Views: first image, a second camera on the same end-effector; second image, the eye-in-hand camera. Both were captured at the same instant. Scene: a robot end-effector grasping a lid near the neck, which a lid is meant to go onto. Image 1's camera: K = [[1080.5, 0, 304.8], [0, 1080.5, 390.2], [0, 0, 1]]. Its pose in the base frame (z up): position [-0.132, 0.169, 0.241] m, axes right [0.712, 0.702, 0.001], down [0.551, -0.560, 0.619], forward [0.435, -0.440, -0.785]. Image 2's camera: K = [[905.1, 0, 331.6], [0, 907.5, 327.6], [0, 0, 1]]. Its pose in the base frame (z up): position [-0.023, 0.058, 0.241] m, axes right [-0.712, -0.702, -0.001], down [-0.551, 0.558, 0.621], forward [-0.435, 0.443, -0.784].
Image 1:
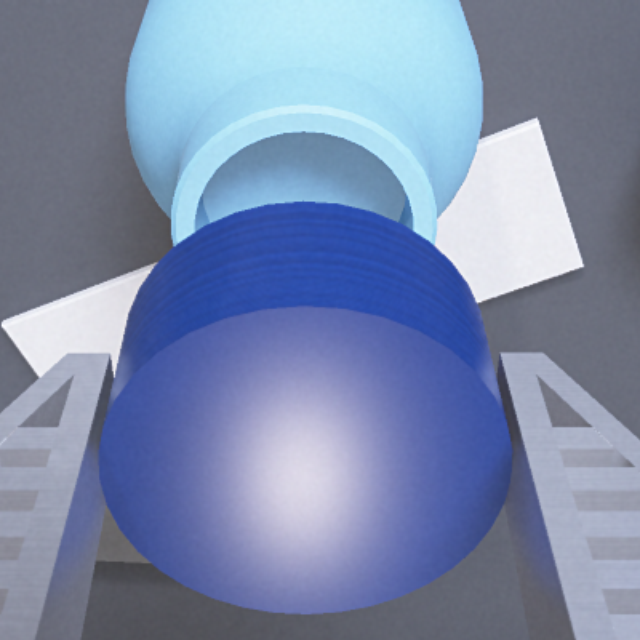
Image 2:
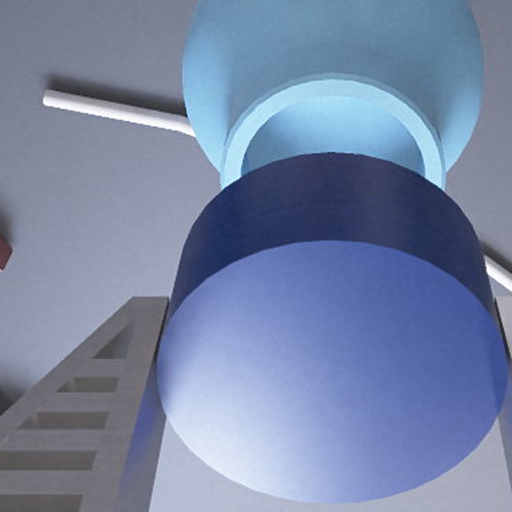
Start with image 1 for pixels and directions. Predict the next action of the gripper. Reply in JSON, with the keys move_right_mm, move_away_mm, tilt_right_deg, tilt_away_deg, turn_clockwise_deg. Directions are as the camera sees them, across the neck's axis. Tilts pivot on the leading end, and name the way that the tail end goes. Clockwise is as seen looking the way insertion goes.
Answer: {"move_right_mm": -0.1, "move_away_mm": 0.0, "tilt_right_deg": 0, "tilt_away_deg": 0, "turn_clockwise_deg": 0}
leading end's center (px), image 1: (304, 361)
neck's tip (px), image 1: (304, 233)
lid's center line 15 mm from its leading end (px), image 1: (305, 441)
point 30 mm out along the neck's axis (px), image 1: (304, 357)
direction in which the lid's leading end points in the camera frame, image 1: [0.00, -0.62, 0.79]
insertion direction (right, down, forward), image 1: [0.00, -0.62, 0.79]
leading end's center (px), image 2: (332, 289)
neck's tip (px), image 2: (333, 183)
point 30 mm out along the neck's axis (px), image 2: (333, 286)
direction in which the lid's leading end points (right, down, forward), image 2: [0.00, -0.62, 0.78]
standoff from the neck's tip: 31 mm
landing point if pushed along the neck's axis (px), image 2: (332, 183)
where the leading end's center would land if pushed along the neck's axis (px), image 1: (304, 234)
